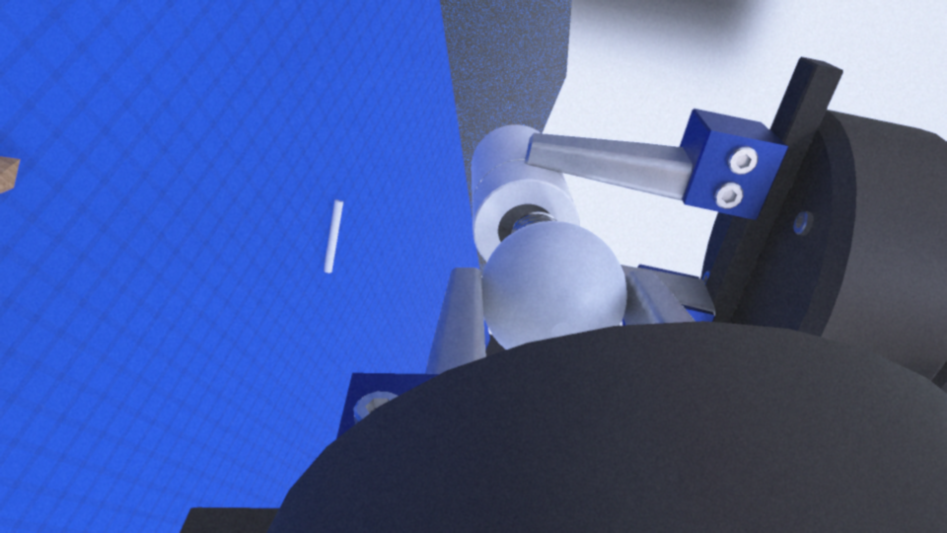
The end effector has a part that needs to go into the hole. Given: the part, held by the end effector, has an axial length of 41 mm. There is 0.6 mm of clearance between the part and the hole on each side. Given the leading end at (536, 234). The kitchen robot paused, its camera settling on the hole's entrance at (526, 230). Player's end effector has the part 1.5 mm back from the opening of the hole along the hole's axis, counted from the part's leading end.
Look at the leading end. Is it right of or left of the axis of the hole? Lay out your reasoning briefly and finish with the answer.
Leading end at (536, 234), hole at (526, 230)
Gap along the axis ≈ 1.5 mm
Pushed straight in, it lands at (535, 231)
Its miss has a component of 8.6 px right
Scale that way ≈ 4.4 px/mm
Offset = 8.6 / 4.4 = 2.0 mm
Answer: Right
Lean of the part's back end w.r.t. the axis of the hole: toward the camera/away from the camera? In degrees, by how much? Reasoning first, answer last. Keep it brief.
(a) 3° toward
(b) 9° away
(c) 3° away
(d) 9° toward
If it were straight, the part would be seen about 27° from end-on
It's seen about 24° from end-on
Its back end leans 27 - 24 = 3° toward the camera, so its leading end points away from the camera
Answer: a
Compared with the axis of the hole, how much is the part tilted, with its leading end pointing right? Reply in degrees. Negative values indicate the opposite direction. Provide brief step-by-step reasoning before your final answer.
Leading end at (536, 234)
30 mm back along its center line: (553, 299)
If it were straight, that would be at (552, 306)
The difference has a component of 2.7 px right
At about 5.49 px/mm, that's 2.7 / 5.49 = 0.5 mm
Its back end leans asin(0.5 / 30) = 1° that way, so its leading end points left
Answer: -1
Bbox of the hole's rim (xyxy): [497, 203, 555, 255]
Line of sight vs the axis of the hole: 26°
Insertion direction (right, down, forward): [-0.01, -0.49, 0.87]
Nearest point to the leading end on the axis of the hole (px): (527, 233)
